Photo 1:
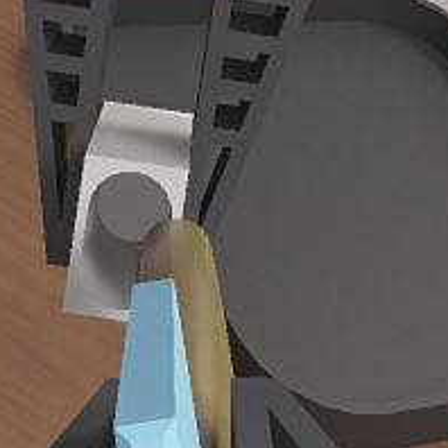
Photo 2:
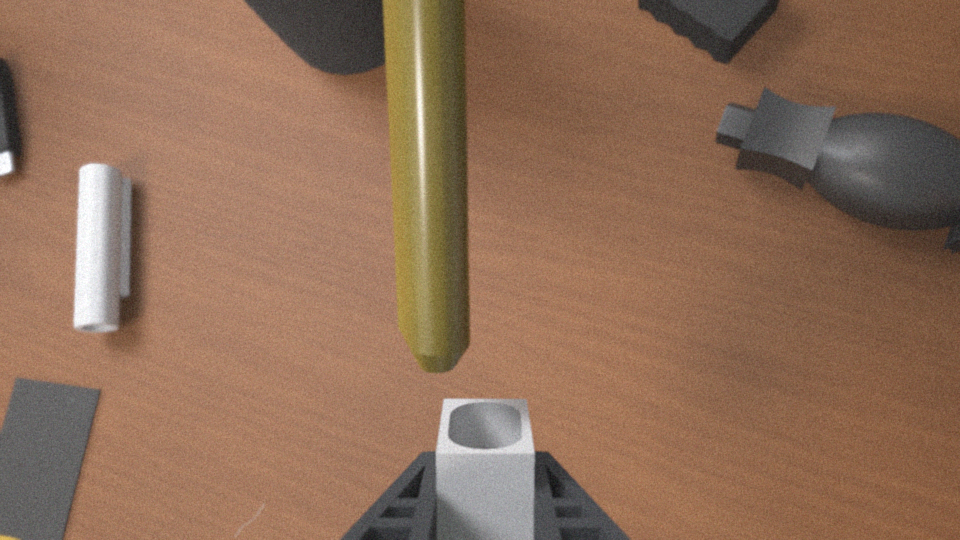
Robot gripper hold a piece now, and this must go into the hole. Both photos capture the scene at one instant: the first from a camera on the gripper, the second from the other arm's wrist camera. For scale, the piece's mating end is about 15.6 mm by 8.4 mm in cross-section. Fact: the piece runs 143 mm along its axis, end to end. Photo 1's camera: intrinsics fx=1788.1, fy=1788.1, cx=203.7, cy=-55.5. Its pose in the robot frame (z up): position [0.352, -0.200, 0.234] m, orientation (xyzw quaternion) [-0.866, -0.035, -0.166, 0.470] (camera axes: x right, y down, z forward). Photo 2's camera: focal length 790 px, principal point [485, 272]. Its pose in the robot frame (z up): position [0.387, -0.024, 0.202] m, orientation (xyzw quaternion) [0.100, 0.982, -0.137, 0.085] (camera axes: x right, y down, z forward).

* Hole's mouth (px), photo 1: [125, 241]
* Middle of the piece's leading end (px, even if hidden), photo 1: [180, 279]
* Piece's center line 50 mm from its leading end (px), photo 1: [184, 359]
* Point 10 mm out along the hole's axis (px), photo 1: [121, 261]
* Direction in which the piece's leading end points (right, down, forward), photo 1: [-0.02, 0.04, 1.00]
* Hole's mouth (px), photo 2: [485, 423]
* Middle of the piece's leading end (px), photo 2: [433, 359]
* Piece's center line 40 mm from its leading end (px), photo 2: [425, 71]
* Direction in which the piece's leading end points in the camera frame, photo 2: [0.01, 0.95, 0.32]
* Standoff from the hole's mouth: 9.3 mm
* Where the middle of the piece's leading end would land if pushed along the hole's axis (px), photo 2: [434, 420]
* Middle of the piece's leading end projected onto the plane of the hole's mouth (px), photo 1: [182, 259]
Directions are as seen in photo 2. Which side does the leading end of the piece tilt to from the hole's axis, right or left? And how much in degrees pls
Right, 1°
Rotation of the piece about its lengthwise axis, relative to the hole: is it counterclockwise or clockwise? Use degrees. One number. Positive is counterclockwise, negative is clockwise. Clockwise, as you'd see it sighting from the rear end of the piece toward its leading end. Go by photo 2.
18
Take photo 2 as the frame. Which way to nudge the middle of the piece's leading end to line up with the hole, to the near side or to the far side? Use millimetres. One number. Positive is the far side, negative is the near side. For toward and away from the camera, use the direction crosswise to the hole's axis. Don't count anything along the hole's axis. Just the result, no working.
-1.5
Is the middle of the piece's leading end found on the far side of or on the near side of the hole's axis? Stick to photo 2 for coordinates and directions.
Far side
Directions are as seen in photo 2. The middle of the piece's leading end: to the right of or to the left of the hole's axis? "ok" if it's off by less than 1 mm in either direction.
Left
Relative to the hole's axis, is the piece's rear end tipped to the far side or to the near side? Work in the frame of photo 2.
Near side
